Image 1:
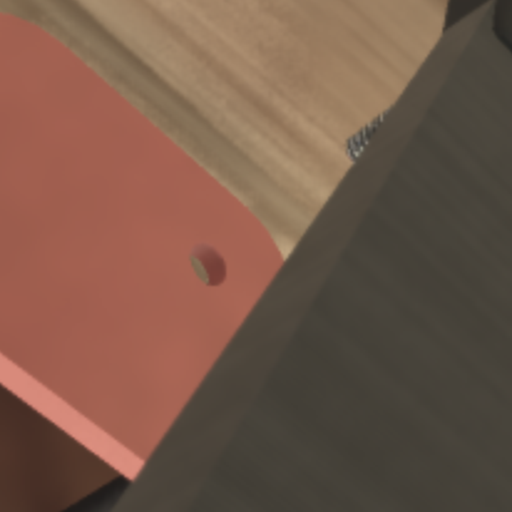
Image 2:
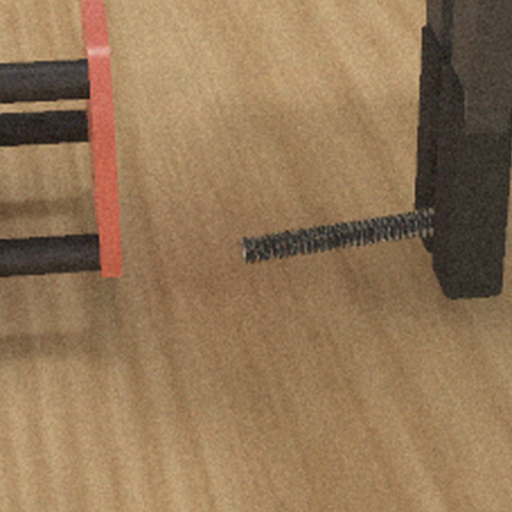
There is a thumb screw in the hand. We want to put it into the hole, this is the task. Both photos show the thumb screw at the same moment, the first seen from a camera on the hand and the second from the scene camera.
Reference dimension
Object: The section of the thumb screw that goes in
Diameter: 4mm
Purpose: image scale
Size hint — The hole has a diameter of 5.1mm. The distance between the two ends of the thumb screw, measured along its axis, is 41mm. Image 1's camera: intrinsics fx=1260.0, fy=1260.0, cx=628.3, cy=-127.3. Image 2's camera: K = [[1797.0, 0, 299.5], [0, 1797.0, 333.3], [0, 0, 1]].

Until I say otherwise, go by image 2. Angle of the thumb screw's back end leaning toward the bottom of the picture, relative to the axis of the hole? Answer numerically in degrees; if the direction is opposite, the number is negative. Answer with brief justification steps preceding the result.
Tip at [240, 251]
30 mm back along its center line: [450, 218]
If it were straight, that would be at [456, 237]
The difference has a component of 19.0 px toward the top of the picture
At about 7.23 px/mm, that's 19.0 / 7.23 = 2.6 mm
Its back end leans asin(2.6 / 30) = 5° that way, so its tip points toward the bottom of the picture
So: -5

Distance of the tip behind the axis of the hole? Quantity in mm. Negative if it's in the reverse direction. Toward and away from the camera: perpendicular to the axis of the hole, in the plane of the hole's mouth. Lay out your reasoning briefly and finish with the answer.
Image 2: tip at [240, 251], hole at [115, 186]
Image 1: tip at [356, 153], hole at [208, 263]
Let g be the gap along the axis, d the offset away from image 2's camera, and s the offset downward in image 2
s ≈ 9.8 mm
In image 2 it looks 16.3 mm out along the axis: 1.0 g - 0.03 d = 16.3
In image 1 it looks -1.2 mm across the axis (down is positive): -1.0 d + 0.04 s = -1.2
Solving: g = 16.3 mm, d = 1.6 mm
So: +1.6

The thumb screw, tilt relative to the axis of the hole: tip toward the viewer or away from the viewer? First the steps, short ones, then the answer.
Tip at [240, 251]
30 mm back along its center line: [450, 218]
If it were straight, that would be at [456, 237]
The difference has a component of 3.0 px away from the viewer
At about 1.52 px/mm, that's 3.0 / 1.52 = 2.0 mm
Its back end leans asin(2.0 / 30) = 4° that way, so its tip points toward the viewer
So: Toward
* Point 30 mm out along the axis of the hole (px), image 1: [420, 124]
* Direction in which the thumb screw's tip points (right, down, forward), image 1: [-0.74, 0.60, 0.31]
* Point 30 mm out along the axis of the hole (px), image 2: [336, 173]
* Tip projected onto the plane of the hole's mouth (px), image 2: [119, 259]
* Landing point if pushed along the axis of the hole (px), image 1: [250, 223]
